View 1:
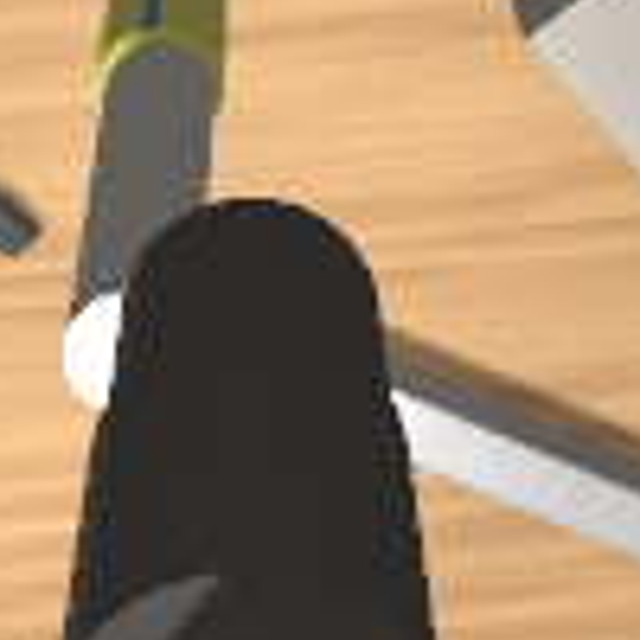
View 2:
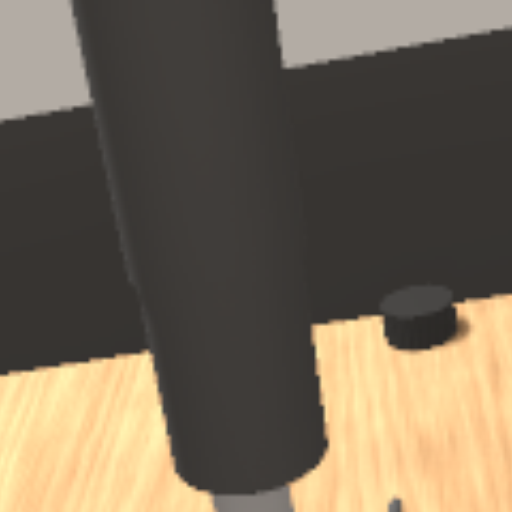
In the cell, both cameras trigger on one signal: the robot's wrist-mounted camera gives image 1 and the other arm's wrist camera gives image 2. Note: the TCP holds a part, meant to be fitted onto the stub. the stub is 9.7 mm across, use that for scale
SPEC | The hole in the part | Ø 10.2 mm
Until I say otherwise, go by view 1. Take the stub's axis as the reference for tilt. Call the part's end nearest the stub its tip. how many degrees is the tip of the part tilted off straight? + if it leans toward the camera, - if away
-3°
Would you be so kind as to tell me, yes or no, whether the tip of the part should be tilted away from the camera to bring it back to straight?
No
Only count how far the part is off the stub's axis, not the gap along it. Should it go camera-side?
No.
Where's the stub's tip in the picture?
[133, 355]
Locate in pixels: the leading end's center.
[250, 318]
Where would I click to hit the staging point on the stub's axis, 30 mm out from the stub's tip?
[111, 584]
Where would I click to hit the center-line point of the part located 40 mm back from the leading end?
[249, 603]
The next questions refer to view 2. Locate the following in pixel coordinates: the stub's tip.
[236, 435]
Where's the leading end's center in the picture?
[251, 454]
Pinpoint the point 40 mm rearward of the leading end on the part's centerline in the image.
[191, 109]
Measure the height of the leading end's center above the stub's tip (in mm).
2.0 mm
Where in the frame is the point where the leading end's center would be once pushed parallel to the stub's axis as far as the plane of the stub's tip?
[254, 469]
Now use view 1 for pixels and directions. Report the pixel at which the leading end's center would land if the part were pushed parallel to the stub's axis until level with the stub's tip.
[250, 306]
